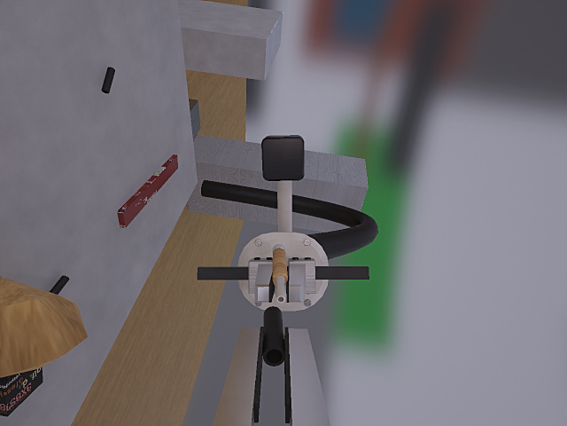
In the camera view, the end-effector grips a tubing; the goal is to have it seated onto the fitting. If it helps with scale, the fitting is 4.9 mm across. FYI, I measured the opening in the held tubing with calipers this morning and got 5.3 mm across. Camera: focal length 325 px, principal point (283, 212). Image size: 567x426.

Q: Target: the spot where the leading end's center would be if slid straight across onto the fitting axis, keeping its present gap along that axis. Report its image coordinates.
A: (281, 314)
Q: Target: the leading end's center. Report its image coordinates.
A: (272, 314)
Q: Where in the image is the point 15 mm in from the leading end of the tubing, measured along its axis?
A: (273, 336)
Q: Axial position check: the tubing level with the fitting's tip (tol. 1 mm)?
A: No
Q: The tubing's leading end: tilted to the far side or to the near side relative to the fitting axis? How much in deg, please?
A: 0°
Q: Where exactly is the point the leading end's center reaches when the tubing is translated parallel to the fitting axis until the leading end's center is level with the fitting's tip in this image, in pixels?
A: (273, 299)
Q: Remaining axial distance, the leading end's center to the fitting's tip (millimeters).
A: 12.9 mm
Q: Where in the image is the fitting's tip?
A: (280, 299)
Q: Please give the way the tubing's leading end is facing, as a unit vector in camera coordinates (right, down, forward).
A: [-0.05, -0.22, 0.98]
